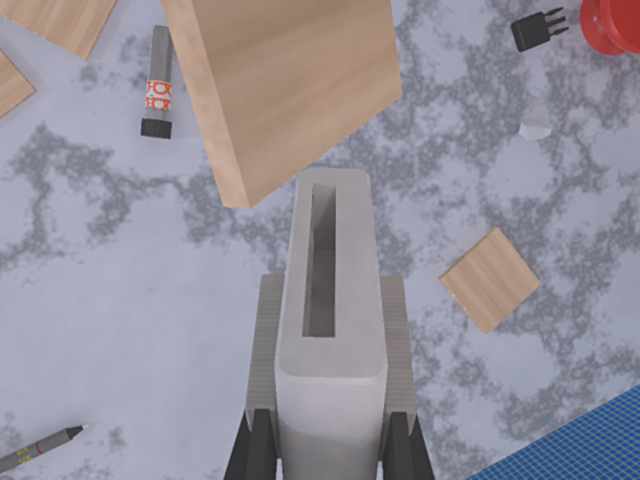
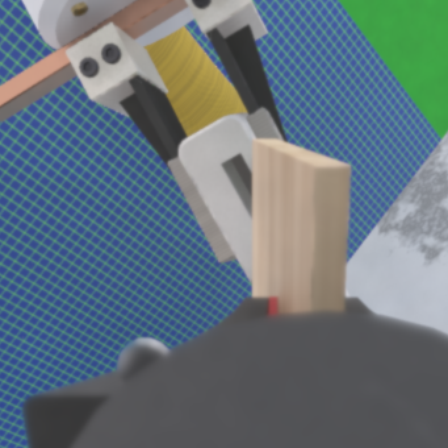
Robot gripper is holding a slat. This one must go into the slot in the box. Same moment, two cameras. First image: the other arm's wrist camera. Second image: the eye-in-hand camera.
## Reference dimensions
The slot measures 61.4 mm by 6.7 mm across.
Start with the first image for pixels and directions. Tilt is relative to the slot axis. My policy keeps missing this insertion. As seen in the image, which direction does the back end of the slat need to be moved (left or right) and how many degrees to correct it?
Right, 11 degrees

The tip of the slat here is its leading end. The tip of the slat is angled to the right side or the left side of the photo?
It is angled to the right side.

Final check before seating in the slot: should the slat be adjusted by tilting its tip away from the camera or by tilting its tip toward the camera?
It should be adjusted by tilting its tip 7° away from the camera.

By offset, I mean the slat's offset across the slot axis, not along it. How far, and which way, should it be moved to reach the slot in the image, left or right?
1.4 mm left

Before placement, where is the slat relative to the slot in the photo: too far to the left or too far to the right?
It's too far to the right.

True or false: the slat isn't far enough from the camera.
True
